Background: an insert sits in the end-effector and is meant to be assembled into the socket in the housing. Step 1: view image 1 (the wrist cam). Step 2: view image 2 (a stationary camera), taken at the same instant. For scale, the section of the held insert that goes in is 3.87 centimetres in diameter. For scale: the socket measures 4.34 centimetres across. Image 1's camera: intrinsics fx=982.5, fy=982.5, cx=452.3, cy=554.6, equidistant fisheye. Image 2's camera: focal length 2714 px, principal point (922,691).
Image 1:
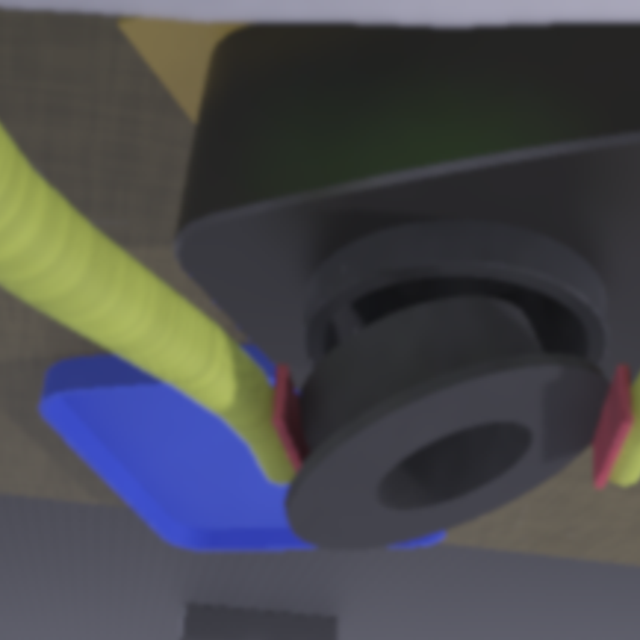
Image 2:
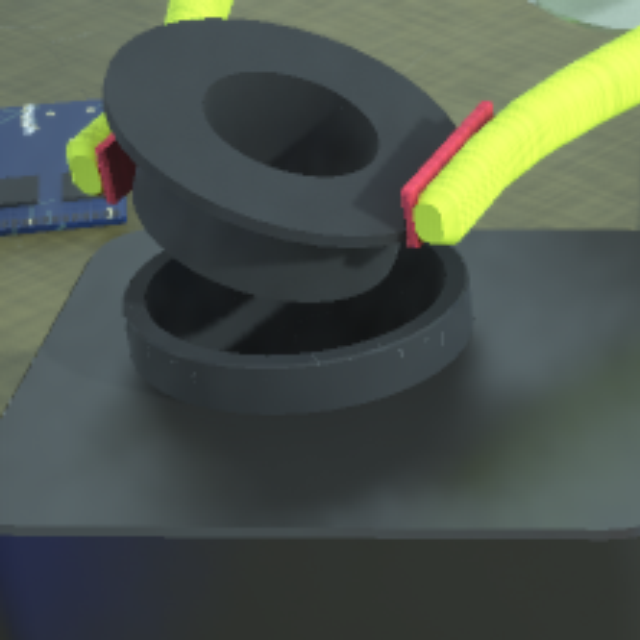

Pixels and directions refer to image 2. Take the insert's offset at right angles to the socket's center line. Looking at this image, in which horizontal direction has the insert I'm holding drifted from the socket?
To the left.
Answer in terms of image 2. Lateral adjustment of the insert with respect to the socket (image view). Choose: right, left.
Right
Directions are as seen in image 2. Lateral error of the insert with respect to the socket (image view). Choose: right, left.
Left
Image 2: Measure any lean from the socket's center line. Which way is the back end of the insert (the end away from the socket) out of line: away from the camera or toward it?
Toward it
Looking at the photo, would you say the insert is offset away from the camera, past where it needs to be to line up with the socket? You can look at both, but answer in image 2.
Yes
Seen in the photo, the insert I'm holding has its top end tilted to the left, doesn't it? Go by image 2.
No
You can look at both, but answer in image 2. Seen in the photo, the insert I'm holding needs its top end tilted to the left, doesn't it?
Yes
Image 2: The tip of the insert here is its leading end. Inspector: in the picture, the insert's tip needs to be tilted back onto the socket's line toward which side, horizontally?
Right
